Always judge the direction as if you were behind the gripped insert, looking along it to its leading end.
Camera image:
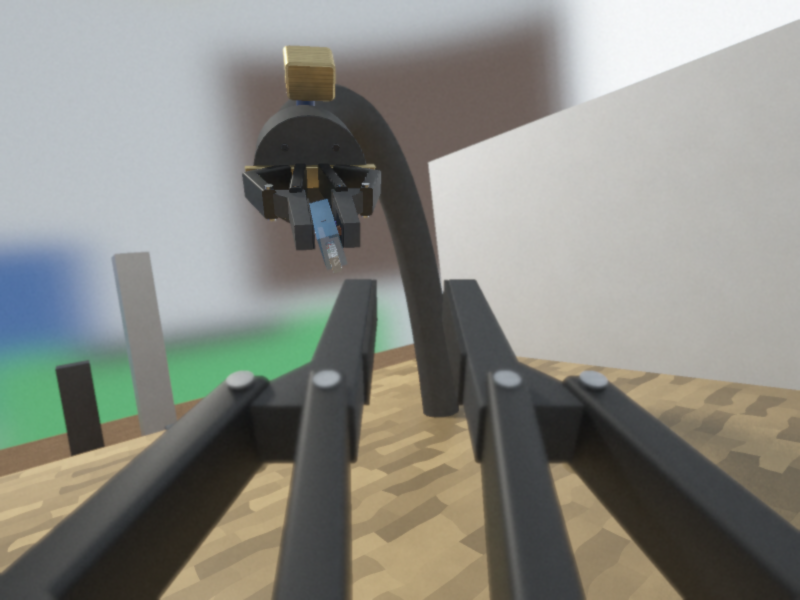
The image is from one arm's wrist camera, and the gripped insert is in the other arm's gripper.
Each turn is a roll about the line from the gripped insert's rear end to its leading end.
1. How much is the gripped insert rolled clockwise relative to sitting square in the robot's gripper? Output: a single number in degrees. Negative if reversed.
15
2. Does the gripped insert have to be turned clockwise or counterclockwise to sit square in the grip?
counterclockwise
